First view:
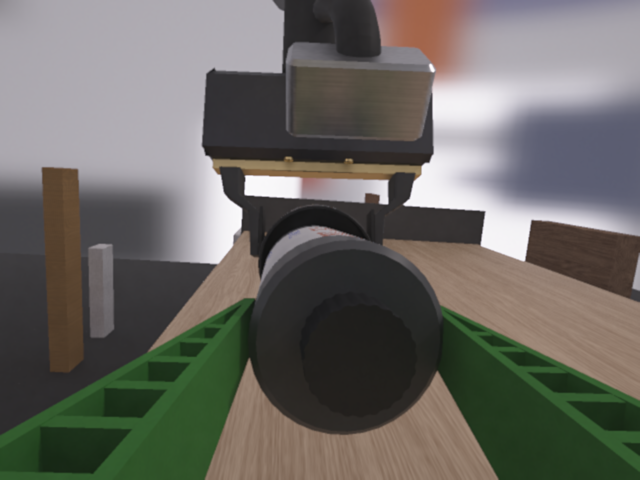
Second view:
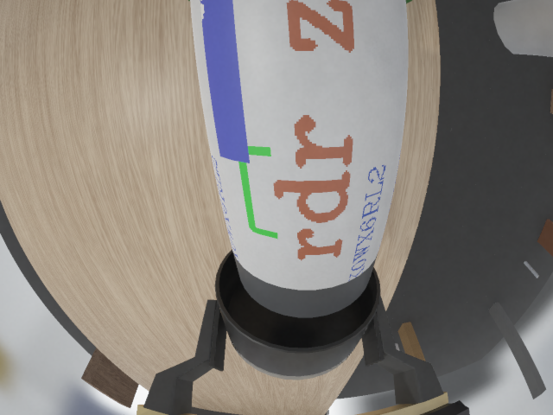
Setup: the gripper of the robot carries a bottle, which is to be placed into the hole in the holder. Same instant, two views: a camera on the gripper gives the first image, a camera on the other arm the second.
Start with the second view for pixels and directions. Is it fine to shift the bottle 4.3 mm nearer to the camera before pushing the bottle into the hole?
No. Swing the bottle's back end 3.5° to the right and 2.9° further from the camera, pivoting on its leading end. Then make that move, and guide it straight in.
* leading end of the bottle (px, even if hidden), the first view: (312, 272)
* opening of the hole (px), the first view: (317, 264)
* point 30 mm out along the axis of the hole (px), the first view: (318, 276)
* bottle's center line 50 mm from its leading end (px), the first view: (323, 292)
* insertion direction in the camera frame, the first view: [-0.04, -0.11, 0.99]
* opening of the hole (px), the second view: (299, 274)
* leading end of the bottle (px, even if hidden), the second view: (305, 263)
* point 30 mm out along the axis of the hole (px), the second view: (305, 201)
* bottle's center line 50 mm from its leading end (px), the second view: (304, 122)
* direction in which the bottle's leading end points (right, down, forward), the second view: [0.07, 0.82, 0.57]
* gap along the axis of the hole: 1.9 mm
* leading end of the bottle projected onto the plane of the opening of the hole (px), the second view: (304, 266)
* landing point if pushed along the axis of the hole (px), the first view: (312, 272)

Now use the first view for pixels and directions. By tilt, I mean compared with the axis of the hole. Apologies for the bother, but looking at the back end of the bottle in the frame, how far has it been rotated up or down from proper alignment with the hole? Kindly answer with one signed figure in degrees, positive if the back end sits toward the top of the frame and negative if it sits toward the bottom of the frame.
+2.2°

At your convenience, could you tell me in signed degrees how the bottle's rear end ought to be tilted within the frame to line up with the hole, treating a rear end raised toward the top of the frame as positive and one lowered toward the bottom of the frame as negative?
-2.2°
